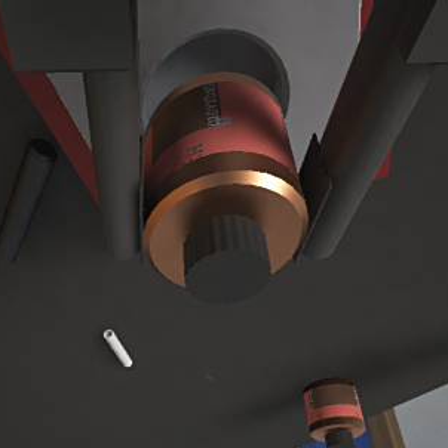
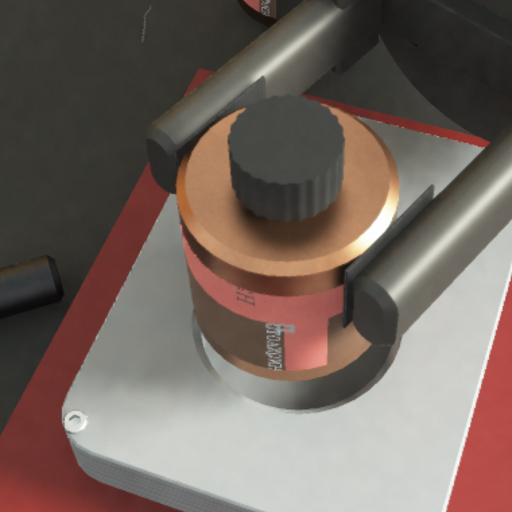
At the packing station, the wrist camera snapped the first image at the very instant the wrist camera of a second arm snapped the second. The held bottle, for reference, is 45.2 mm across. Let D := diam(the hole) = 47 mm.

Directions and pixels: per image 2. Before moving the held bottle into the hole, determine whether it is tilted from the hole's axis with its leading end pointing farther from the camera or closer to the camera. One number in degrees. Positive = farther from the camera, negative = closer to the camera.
0
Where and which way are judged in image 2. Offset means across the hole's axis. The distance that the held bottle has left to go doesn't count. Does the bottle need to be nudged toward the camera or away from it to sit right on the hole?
Away from it
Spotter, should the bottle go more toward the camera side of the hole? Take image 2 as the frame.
No
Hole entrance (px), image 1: (210, 116)
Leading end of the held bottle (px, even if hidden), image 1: (211, 141)
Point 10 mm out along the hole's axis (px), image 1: (213, 134)
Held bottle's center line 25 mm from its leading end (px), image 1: (217, 193)
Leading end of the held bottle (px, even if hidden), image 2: (290, 298)
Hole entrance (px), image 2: (297, 317)
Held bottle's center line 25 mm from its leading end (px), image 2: (288, 236)
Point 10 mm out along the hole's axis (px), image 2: (296, 295)
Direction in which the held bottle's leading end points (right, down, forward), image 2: [0.04, 0.61, 0.79]
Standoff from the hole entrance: 1.09 cm
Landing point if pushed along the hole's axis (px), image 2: (290, 322)
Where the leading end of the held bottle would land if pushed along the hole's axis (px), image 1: (209, 122)
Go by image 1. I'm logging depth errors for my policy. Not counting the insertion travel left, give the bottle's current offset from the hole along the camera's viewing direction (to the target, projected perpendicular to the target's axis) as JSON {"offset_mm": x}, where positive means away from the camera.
{"offset_mm": 1.9}
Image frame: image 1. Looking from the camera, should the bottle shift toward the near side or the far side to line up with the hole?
Near side
